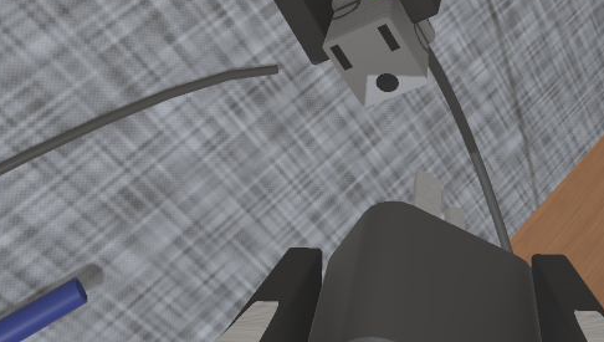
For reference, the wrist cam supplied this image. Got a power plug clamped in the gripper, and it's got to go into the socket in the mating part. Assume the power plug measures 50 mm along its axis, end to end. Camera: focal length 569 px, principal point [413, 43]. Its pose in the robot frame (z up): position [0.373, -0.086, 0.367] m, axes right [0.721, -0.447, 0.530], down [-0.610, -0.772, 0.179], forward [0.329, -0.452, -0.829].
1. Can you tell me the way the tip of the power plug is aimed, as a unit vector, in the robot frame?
[0.64, -0.05, -0.77]
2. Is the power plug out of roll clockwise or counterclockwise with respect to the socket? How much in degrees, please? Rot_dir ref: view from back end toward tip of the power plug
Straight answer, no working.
33.0° counterclockwise
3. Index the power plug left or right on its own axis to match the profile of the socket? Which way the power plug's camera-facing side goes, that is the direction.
right
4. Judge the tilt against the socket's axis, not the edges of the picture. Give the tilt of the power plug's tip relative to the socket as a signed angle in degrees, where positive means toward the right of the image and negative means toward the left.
+1.6°
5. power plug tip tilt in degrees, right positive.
1.6
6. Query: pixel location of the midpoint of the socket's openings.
[375, 64]
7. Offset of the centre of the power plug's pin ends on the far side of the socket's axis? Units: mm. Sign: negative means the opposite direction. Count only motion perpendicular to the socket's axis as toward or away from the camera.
26.3
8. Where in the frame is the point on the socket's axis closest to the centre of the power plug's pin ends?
[367, 107]
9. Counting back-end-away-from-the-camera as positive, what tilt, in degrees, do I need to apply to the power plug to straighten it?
2.6 degrees
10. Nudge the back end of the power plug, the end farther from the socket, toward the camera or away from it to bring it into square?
Away from it
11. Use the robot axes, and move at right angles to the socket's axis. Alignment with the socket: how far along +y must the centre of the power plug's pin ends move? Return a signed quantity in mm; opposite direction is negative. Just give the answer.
31.2
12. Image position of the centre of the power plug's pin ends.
[433, 201]
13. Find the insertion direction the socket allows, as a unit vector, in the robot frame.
[0.64, 0.00, -0.77]
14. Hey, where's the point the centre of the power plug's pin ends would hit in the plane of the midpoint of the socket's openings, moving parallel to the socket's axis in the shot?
[434, 154]
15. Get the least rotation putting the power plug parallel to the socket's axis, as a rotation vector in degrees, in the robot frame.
[2, 0, 2]
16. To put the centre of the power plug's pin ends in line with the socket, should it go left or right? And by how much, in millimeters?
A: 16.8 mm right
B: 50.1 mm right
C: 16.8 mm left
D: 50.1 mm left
C
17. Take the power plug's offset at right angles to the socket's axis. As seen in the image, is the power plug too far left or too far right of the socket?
Too far right
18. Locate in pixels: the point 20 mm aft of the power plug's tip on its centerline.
[428, 272]
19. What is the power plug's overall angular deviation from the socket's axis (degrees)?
3.1
